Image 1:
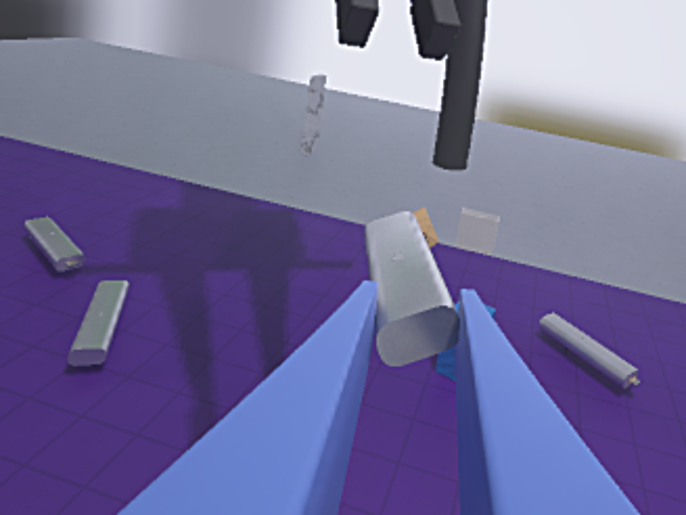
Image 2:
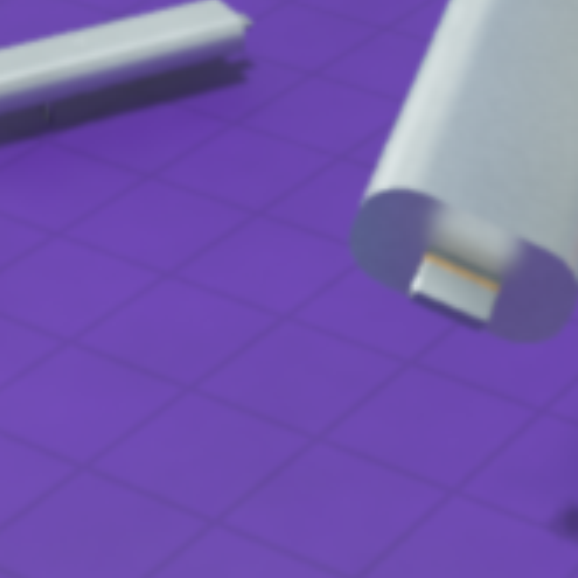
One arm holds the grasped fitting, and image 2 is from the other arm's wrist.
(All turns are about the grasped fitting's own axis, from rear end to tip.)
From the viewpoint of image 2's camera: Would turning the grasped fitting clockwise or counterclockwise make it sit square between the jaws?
Counterclockwise
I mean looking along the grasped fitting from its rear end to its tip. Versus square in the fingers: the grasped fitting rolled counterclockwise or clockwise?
Counterclockwise
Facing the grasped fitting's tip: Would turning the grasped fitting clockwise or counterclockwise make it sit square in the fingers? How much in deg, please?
Counterclockwise, 20 degrees
